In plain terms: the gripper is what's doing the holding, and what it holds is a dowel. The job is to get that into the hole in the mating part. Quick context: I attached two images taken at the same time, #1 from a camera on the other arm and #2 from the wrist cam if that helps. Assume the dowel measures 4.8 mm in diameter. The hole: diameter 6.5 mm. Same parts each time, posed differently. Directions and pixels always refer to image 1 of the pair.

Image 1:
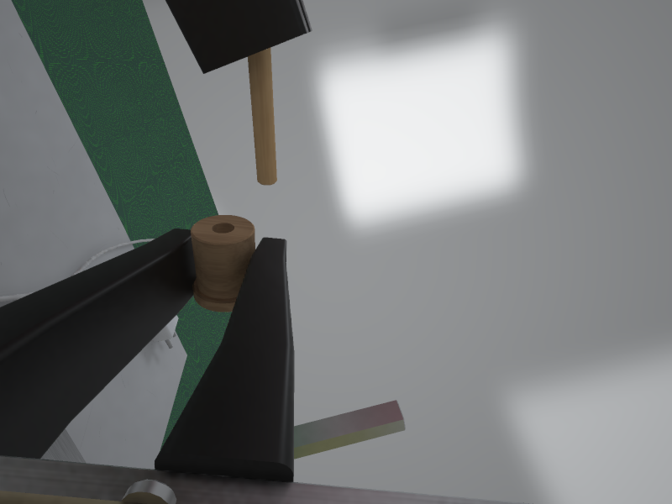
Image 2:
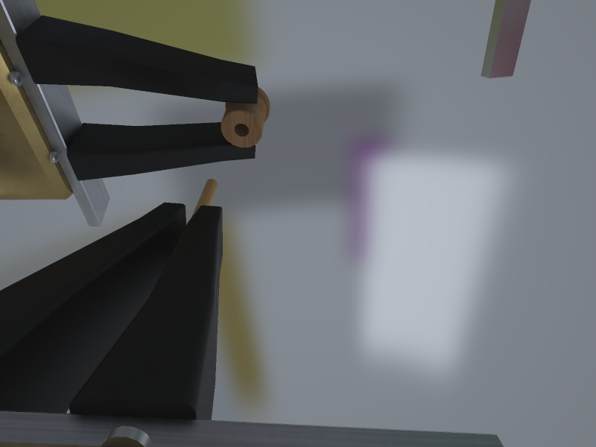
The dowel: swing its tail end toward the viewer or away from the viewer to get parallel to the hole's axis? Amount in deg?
away, 1.0 degrees
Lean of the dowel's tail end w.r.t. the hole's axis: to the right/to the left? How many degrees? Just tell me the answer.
left, 3.1 degrees
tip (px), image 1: (267,182)
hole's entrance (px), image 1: (223,227)
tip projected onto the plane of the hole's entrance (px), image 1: (267,249)

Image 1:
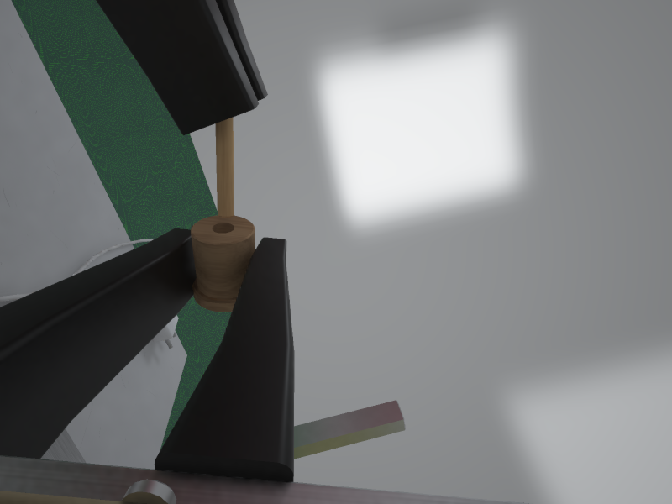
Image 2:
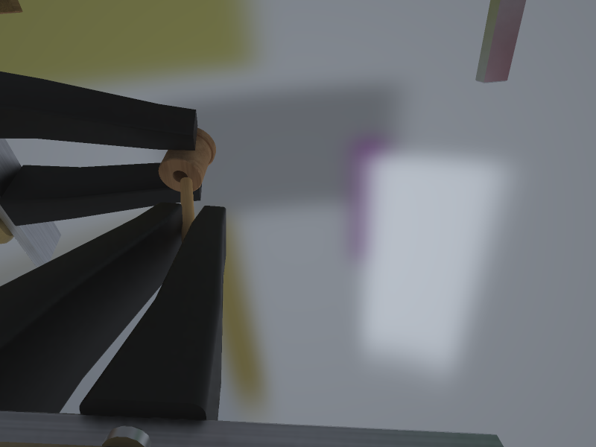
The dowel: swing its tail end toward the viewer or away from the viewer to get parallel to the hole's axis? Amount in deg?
toward, 15.6 degrees
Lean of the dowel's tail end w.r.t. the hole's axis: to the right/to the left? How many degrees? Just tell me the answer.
right, 3.0 degrees
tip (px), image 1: (225,216)
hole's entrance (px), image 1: (223,227)
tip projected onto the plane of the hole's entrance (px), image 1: (226,223)

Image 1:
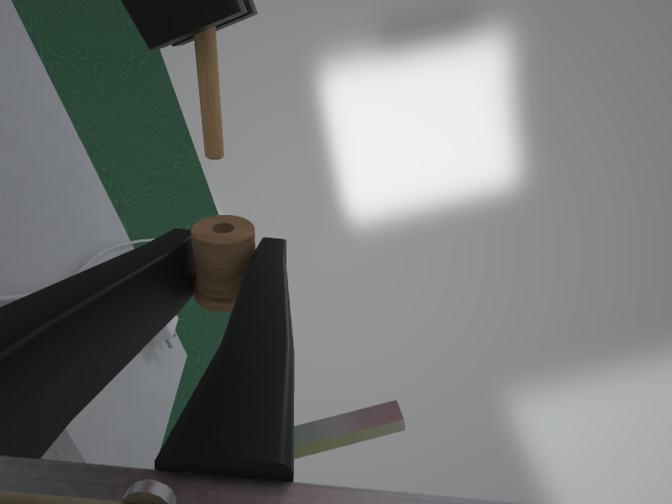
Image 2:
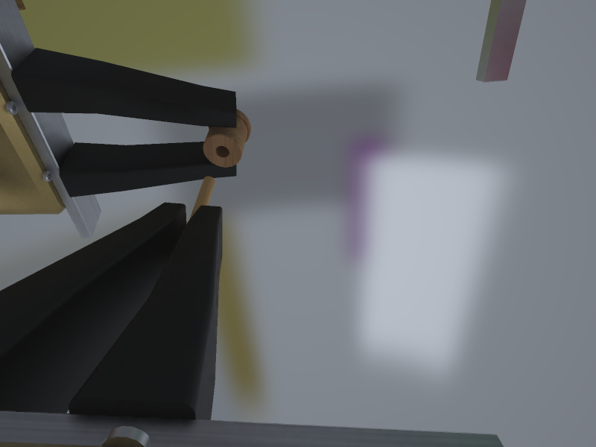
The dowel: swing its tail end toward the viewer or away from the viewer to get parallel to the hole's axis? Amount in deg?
0.0 degrees
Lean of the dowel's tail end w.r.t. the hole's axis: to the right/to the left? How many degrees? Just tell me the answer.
0.0 degrees
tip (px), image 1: (214,157)
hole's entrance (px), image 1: (223,227)
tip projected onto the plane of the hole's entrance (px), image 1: (220,230)

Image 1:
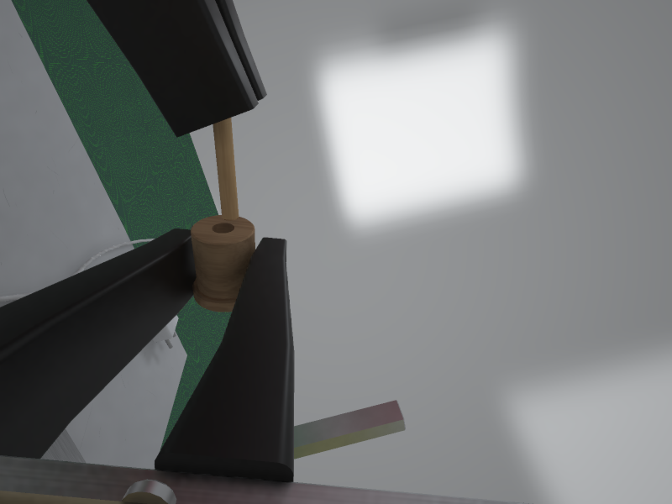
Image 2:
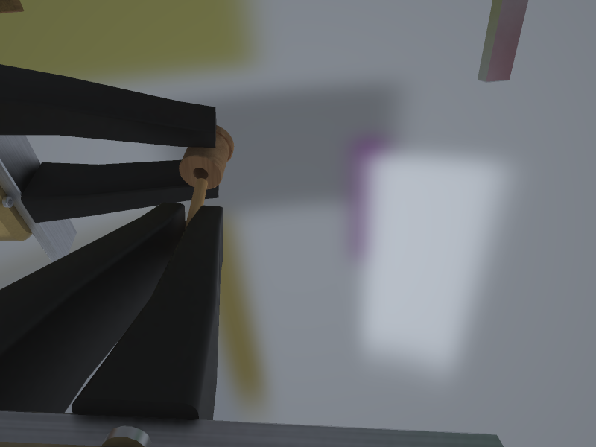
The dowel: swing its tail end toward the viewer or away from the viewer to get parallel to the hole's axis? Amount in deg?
toward, 5.9 degrees
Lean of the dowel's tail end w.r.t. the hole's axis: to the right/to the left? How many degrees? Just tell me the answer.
left, 1.2 degrees
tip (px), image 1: (230,218)
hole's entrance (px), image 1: (223,227)
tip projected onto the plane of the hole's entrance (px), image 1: (231,226)

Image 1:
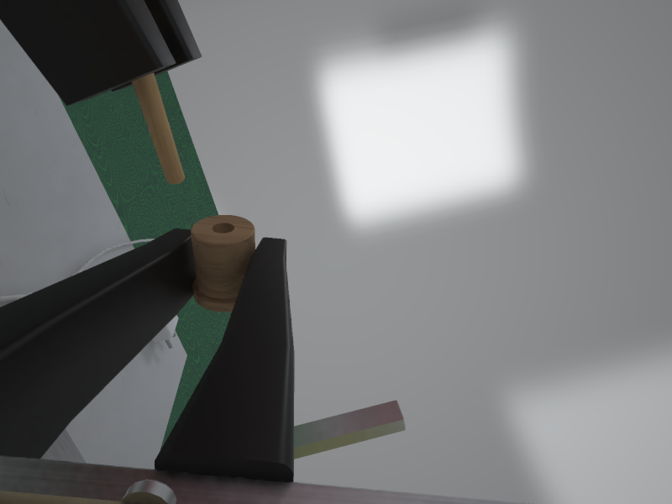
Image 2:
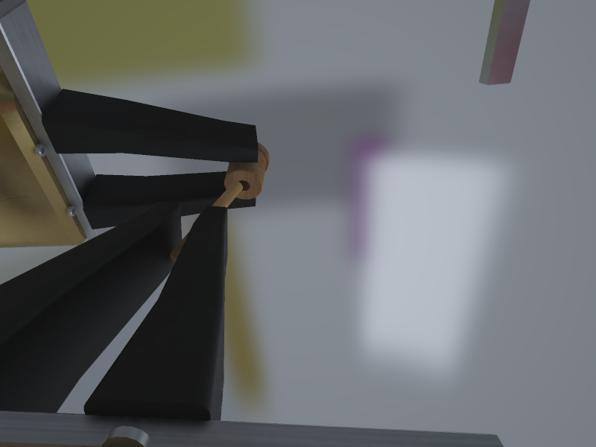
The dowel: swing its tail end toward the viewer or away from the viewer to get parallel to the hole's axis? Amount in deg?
away, 19.4 degrees
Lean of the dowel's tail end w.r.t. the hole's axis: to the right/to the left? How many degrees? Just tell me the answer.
left, 6.5 degrees
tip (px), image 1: (176,179)
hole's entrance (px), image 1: (223,227)
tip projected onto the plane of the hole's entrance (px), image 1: (182,224)
